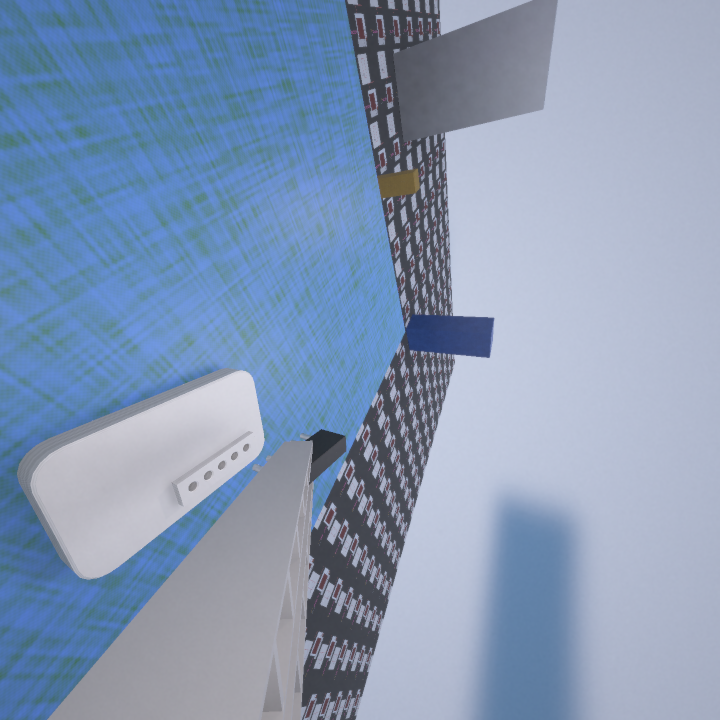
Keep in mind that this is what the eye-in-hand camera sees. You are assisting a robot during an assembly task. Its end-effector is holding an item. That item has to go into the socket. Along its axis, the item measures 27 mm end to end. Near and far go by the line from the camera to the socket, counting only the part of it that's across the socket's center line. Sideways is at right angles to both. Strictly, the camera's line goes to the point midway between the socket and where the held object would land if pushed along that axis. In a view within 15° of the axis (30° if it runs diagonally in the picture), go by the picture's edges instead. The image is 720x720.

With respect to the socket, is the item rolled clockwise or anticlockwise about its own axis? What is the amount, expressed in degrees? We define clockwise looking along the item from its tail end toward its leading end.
Clockwise, 4°
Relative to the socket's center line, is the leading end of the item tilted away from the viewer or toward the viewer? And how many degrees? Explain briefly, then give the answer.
If it were straight, the item would be seen about 53° from end-on
It's seen about 49° from end-on
Its tail end leans 53 - 49 = 4° toward the viewer, so its leading end points away from the viewer
Final answer: Away, 4°
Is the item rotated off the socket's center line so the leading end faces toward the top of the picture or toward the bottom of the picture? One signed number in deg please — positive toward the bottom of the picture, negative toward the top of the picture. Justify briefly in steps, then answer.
Leading end at (280, 450)
20 mm back along its center line: (310, 460)
If it were straight, that would be at (312, 460)
The difference has a component of 1.1 px toward the bottom of the picture
At about 2.24 px/mm, that's 1.1 / 2.24 = 0.5 mm
Its tail end leans asin(0.5 / 20) = 1° that way, so its leading end points toward the top of the picture
Final answer: -1
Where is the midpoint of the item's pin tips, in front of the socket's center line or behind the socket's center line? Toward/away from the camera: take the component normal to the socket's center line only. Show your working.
Leading end at (280, 450), socket at (222, 465)
Gap along the axis ≈ 26.5 mm
Pushed straight in, it lands at (243, 438)
Its miss has a component of 7.0 px away from the viewer
Scale that way ≈ 1.37 px/mm
Offset = 7.0 / 1.37 = 5.1 mm
Final answer: Behind
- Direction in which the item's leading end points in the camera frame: [-0.86, -0.10, 0.50]
